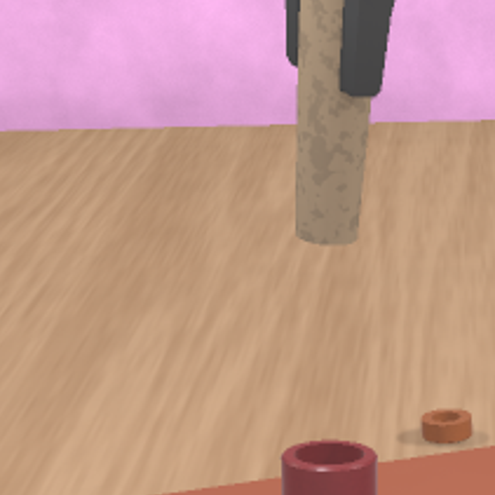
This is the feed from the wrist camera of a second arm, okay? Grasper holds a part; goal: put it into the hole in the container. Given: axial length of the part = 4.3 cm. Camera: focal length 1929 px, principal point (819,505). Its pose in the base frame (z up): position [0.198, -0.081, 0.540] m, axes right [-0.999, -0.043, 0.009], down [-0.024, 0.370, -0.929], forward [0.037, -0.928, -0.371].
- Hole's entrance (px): (329,453)
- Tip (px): (326,235)
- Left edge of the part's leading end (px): (295,233)
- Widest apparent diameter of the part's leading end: 62 px
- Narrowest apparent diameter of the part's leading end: 19 px
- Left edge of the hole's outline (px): (293,454)
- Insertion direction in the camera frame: [-0.07, 0.94, 0.33]
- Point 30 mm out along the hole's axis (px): (326,279)
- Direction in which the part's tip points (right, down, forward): [-0.16, 0.90, 0.41]
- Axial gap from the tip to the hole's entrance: 37.1 mm
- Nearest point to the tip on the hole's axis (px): (326,235)
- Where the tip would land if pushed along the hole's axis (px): (329,453)
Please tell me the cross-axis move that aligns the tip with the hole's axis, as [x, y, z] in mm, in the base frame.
[0.1, 0.0, 0.0]
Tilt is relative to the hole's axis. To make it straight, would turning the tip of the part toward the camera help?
Yes
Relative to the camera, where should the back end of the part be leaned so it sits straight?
Away from the camera
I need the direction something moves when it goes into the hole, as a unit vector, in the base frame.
[0.06, 0.04, -1.00]
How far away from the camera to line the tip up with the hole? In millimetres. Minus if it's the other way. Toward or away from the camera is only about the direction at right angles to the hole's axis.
0.0
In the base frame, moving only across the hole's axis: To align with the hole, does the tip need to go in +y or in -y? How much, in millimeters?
0.0 mm
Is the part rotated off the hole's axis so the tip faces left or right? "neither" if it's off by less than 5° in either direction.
neither
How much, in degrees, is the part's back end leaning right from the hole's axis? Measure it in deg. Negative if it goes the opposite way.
4
